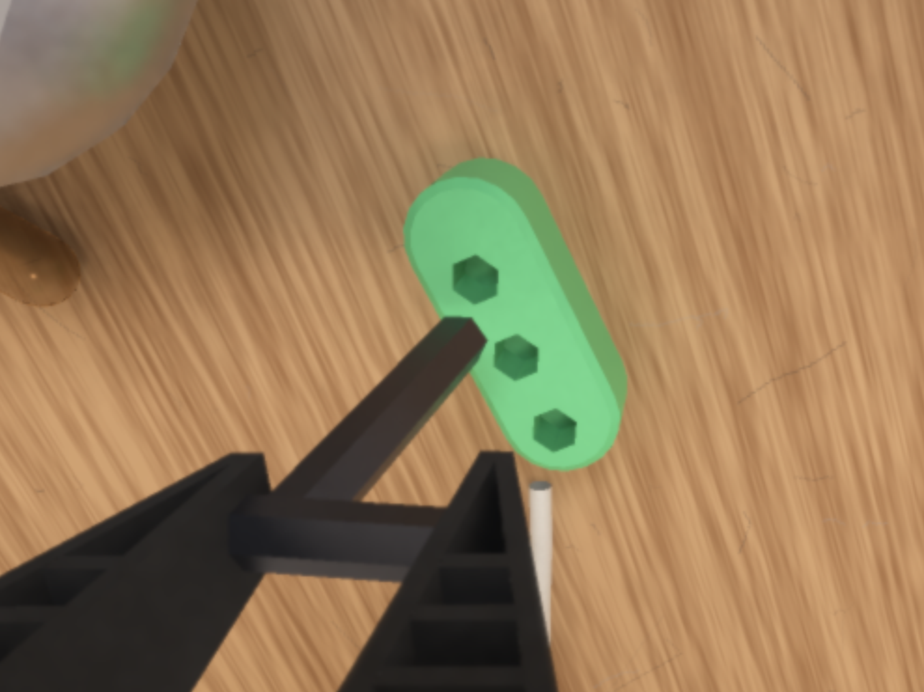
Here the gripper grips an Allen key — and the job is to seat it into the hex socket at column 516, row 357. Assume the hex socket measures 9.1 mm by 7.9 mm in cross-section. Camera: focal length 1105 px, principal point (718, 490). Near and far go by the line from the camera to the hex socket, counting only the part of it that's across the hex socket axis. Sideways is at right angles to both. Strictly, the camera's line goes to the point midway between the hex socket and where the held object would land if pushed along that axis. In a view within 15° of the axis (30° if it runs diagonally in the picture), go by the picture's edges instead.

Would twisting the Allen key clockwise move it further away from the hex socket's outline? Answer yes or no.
Yes
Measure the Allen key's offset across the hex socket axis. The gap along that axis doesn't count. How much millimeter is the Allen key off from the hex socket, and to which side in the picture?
9.3 mm to the left
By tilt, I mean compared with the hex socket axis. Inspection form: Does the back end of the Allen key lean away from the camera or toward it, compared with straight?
The back end leans 7° away from the camera.
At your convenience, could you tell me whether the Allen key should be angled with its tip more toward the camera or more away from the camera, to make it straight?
Away
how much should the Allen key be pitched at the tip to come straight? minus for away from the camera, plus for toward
-7°
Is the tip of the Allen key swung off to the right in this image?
Yes.
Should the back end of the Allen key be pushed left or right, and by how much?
Right, 5°
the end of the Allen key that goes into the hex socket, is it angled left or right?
right
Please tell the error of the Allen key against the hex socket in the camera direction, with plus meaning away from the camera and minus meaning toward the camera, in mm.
-6.3 mm
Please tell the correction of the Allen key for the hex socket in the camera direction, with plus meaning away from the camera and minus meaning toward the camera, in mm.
+6.3 mm
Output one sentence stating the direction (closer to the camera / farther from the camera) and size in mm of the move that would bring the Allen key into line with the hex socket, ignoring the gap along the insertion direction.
Move it 6.3 mm farther from the camera.
